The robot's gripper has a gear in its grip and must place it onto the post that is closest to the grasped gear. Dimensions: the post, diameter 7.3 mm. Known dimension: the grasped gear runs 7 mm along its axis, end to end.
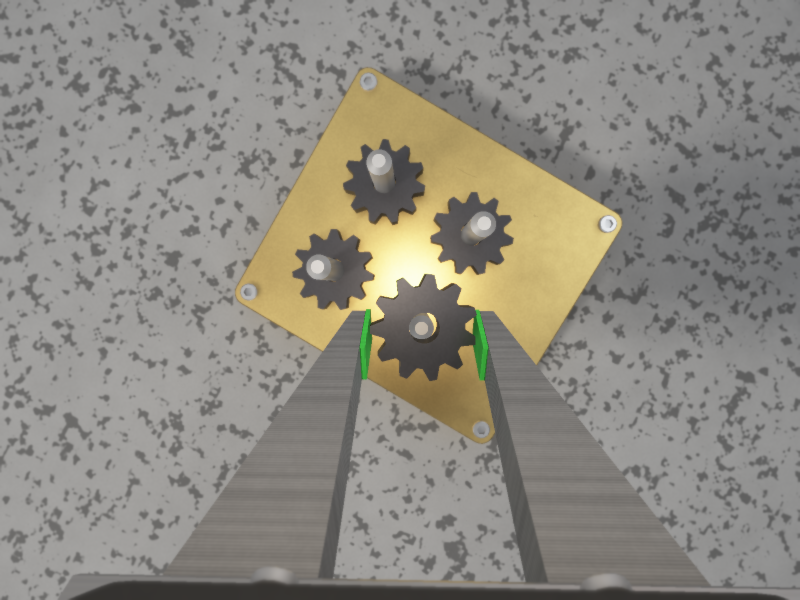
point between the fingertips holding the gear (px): (422, 324)
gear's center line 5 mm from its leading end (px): (423, 327)
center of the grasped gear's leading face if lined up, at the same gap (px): (422, 330)
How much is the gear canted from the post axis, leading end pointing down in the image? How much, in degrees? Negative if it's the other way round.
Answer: -2.5
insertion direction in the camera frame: [0.03, -0.05, 1.00]
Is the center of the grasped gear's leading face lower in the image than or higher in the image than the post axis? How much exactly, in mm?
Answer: higher, 2 mm
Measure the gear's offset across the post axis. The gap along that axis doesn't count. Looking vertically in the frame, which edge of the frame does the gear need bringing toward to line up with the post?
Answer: The bottom edge
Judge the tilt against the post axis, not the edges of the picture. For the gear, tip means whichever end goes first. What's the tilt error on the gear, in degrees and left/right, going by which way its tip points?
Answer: 3.8° left
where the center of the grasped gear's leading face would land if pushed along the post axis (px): (421, 322)
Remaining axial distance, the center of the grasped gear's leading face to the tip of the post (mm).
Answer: Hard to tell when looking along the axis: about 0 to 8 mm. A side view would settle it.
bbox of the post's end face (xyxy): [414, 321, 428, 335]
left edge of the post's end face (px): (414, 328)
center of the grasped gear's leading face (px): (421, 324)
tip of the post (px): (421, 328)
